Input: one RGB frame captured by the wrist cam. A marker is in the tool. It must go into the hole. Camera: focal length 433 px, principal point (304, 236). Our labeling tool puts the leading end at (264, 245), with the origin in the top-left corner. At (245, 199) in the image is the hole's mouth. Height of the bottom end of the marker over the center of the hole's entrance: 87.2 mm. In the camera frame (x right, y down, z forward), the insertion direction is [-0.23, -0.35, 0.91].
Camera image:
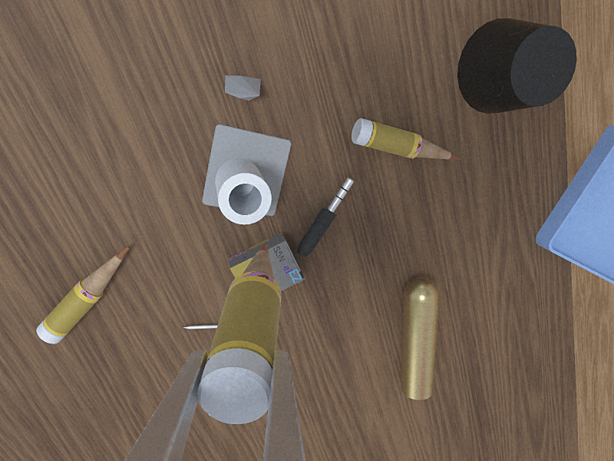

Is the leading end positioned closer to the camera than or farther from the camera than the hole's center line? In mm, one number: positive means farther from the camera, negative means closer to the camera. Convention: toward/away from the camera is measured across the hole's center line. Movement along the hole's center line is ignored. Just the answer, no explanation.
-4
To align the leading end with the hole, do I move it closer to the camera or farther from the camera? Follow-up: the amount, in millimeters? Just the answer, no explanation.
4 mm farther
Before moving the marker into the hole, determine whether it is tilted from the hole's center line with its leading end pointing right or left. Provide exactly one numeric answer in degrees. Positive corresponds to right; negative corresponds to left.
13
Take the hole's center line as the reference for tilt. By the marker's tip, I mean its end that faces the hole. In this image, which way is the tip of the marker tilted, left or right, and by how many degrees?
Right, 13 degrees
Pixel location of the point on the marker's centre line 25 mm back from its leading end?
(259, 272)
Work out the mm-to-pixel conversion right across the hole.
1.6
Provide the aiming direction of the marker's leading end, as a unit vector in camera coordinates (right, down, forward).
[0.00, -0.40, 0.92]
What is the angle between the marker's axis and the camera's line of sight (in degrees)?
25
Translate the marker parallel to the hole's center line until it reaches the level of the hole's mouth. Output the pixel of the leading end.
(244, 193)
